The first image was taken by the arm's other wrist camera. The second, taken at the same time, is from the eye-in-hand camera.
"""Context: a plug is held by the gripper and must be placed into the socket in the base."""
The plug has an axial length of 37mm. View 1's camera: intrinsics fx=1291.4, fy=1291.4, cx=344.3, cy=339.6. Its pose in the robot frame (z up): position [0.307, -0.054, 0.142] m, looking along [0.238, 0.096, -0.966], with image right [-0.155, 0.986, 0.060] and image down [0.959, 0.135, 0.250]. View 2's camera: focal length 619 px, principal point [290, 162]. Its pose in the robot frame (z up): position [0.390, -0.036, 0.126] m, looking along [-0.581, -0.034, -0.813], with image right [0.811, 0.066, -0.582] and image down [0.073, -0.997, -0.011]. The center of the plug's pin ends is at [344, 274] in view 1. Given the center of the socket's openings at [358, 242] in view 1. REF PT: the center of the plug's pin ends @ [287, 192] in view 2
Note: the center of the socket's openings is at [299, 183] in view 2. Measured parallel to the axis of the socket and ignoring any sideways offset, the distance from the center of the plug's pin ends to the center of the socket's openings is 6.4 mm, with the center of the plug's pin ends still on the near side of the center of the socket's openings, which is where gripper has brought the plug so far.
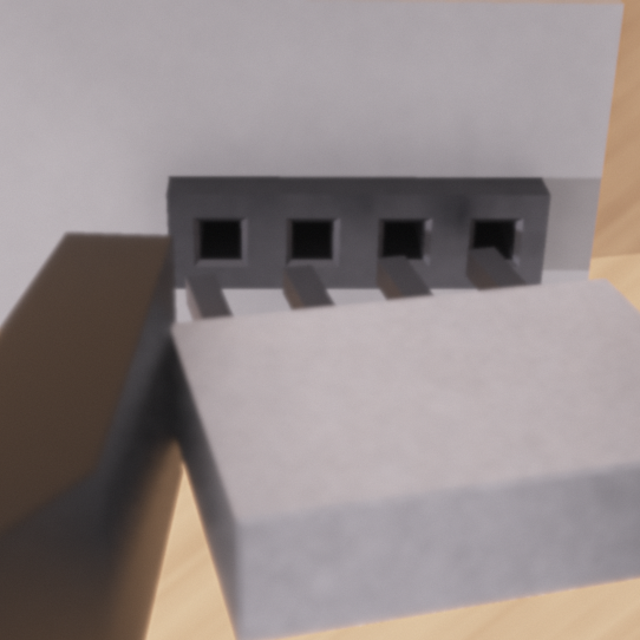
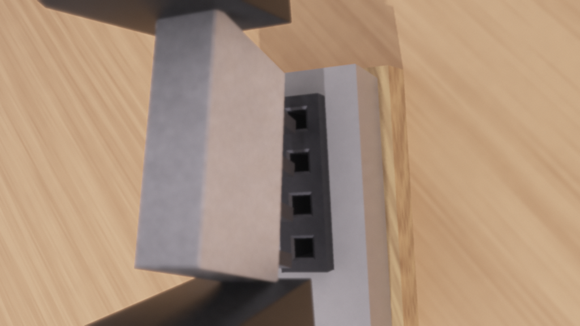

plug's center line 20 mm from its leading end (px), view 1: [421, 396]
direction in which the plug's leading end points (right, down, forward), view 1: [-0.27, -0.47, 0.84]
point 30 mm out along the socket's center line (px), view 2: [224, 184]
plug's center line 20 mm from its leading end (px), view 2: [237, 165]
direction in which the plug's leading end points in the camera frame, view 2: [0.37, 0.24, 0.90]
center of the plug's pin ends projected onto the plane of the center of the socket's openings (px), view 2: [300, 192]
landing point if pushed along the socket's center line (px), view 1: [340, 243]

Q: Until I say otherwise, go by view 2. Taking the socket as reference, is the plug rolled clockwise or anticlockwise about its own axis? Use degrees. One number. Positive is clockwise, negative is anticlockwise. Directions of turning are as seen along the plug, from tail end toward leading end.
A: 0.0

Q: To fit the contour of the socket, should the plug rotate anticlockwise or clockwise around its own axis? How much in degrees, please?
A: 0.0°

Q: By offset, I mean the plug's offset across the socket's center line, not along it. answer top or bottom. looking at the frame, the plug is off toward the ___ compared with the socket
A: bottom

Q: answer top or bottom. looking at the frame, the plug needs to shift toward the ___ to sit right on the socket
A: top

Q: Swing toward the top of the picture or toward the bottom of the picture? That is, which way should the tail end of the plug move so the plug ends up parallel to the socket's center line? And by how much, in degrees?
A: 12.5° down

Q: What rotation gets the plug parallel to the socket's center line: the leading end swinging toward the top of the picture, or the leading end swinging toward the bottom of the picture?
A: up

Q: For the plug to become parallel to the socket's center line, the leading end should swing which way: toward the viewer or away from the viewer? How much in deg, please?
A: 0.1° away
